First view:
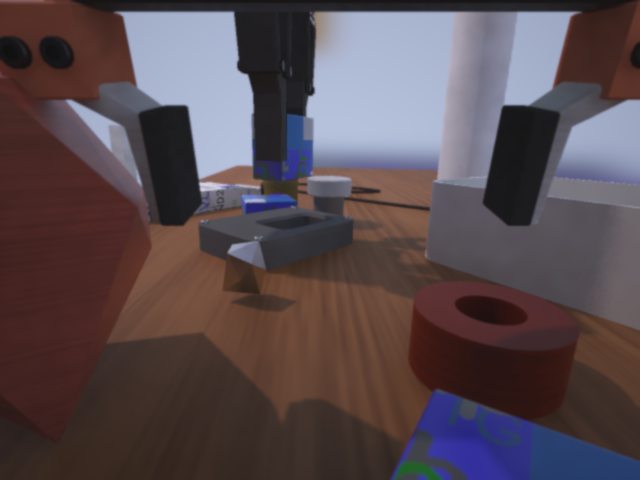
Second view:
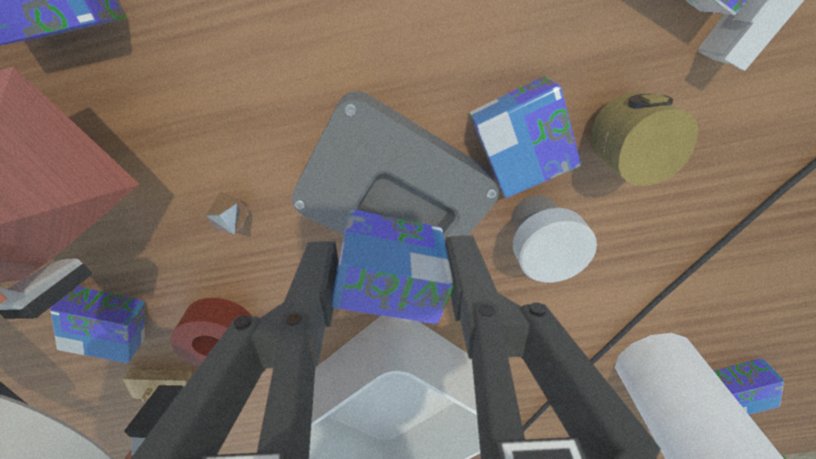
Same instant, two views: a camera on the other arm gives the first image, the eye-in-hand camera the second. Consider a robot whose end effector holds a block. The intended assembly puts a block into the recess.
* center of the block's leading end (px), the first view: (284, 177)
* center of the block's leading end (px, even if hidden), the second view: (391, 238)
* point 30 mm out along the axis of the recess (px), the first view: (296, 174)
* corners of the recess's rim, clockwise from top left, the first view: (254, 221), (305, 212), (334, 218), (283, 229)
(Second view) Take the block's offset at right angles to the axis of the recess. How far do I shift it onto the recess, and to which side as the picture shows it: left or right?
8 mm to the right
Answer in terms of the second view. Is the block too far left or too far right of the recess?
left
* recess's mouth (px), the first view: (295, 220)
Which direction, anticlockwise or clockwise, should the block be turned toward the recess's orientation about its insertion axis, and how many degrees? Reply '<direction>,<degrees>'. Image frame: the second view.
clockwise,18
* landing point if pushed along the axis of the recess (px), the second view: (391, 205)
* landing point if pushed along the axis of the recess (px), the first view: (284, 222)
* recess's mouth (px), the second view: (407, 214)
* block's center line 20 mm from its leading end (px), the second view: (391, 267)
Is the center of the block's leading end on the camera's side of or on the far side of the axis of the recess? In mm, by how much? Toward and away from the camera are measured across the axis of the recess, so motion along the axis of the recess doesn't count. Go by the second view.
6 mm to the camera's side
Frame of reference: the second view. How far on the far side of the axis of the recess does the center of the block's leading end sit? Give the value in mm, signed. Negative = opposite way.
-6
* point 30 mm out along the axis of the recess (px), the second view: (409, 250)
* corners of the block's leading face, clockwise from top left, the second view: (350, 209), (442, 227), (428, 263), (342, 248)
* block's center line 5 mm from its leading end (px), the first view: (284, 169)
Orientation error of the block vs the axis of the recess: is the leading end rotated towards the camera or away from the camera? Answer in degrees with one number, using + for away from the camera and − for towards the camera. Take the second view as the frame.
0
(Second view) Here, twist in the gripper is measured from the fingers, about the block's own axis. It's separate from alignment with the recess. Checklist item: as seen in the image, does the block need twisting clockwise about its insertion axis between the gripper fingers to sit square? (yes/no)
No
